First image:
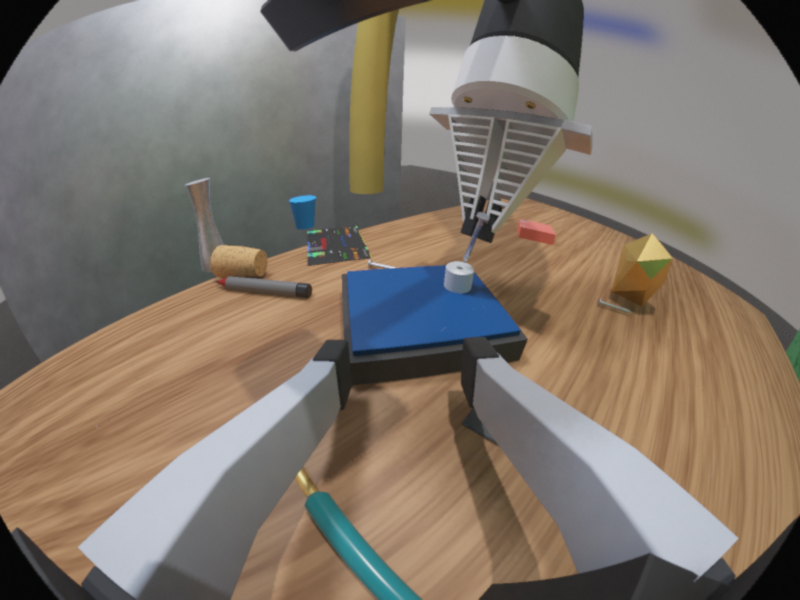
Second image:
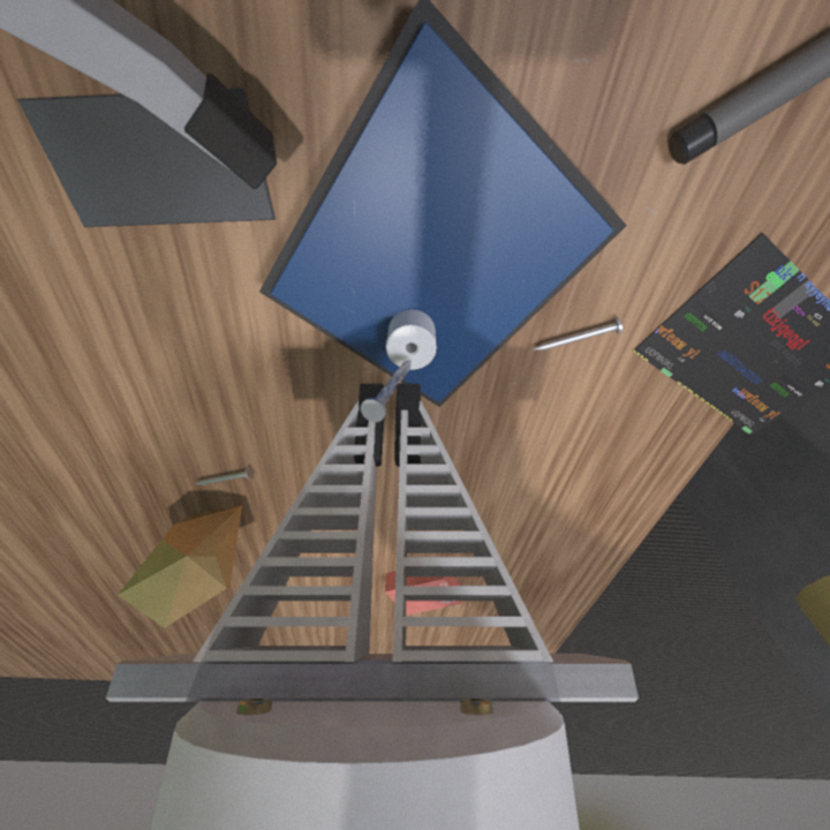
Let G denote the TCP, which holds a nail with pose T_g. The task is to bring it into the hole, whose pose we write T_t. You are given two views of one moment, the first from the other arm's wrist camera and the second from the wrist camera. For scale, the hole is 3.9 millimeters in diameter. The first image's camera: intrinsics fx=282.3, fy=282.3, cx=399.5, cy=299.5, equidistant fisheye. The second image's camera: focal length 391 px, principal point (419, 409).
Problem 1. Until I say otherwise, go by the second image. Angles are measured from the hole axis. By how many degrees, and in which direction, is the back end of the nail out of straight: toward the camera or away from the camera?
6°, toward the camera
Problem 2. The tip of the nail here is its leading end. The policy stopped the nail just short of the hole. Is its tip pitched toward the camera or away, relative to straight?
Its tip is pitched away from the camera.
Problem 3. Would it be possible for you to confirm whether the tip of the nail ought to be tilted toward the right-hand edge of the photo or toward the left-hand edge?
It ought to be tilted toward the left-hand edge.
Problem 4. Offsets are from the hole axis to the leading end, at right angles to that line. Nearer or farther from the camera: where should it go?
nearer
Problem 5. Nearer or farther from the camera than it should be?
farther
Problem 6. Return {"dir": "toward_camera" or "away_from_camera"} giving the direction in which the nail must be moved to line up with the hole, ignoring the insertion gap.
{"dir": "toward_camera"}
